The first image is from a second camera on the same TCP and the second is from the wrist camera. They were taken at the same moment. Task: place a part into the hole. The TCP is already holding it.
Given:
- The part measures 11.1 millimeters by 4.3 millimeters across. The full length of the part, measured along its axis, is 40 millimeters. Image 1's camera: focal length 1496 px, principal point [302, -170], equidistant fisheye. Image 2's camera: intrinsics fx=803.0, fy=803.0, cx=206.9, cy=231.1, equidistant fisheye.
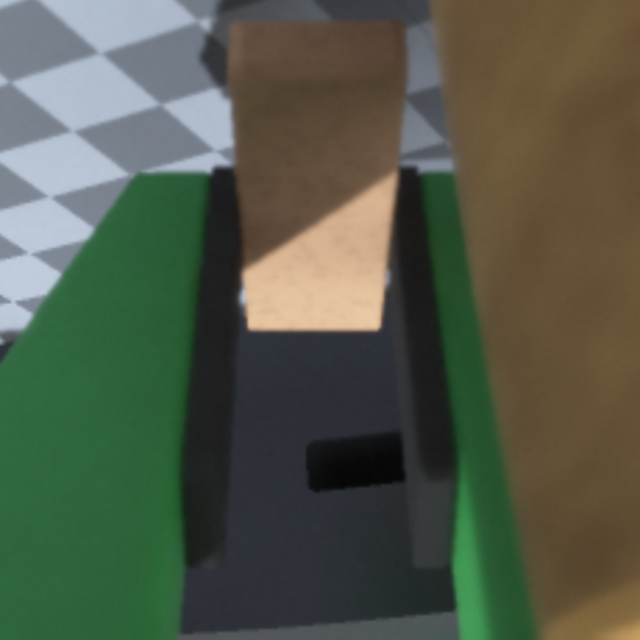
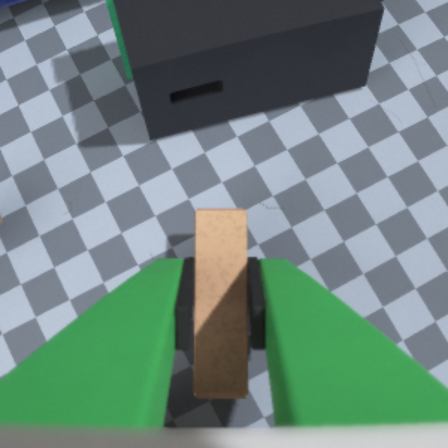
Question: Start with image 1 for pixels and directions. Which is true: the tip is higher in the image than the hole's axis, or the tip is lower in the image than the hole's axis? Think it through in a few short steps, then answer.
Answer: Tip at [314, 310], hole at [367, 460]
Gap along the axis ≈ 27.1 mm
Pushed straight in, it lands at [383, 410]
Its miss has a component of 47.5 px toward the top of the picture
Scale that way ≈ 9.36 px/mm
Offset = 47.5 / 9.36 = 5.1 mm
=> Higher
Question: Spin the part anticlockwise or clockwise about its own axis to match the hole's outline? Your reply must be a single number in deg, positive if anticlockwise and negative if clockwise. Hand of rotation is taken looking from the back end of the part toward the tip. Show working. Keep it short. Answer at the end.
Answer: Across its tip, its midline runs from [253, 310] to [374, 310]
Matched to the hole, that would run from [253, 312] to [374, 308]
So it's rolled about 2° clockwise
=> 2
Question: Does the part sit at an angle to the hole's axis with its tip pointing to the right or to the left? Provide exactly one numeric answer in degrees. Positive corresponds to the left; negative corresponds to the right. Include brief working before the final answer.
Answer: Tip at [314, 310]
30 mm back along its center line: [316, 129]
If it were straight, that would be at [201, 143]
The difference has a component of 111.9 px to the right
At about 14.34 px/mm, that's 111.9 / 14.34 = 7.8 mm
Its back end leans asin(7.8 / 30) = 15° that way, so its tip points to the left
=> 15
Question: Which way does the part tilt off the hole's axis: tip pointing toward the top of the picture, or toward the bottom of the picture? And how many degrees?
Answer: 1° down
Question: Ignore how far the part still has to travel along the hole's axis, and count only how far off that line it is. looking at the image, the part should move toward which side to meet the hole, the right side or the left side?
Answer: the left side
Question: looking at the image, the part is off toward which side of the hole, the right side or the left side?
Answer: the right side
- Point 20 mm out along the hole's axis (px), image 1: [315, 395]
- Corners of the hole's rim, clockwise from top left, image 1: [305, 441], [426, 426], [430, 478], [307, 493]
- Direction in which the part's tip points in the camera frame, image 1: [0.00, 0.67, 0.74]
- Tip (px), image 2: [221, 210]
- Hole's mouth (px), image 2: [196, 92]
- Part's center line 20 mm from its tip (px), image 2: [221, 300]
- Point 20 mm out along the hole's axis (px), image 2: [220, 170]
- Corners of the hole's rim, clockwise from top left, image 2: [169, 93], [222, 79], [223, 91], [171, 105]
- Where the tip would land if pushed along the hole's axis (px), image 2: [190, 105]
